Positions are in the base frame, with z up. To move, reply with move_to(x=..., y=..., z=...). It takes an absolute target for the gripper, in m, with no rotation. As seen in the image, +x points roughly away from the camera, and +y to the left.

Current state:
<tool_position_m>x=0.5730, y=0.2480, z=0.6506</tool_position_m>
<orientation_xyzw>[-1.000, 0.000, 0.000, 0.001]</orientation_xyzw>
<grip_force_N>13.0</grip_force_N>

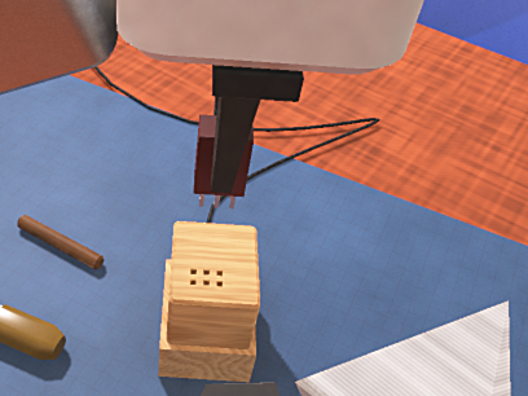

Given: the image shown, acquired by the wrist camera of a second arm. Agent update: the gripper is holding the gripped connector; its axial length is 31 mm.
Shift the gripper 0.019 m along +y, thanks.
move_to(x=0.5730, y=0.2670, z=0.6506)

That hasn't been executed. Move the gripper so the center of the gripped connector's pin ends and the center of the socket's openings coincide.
move_to(x=0.5731, y=0.2477, z=0.6083)

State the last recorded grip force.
13.0 N
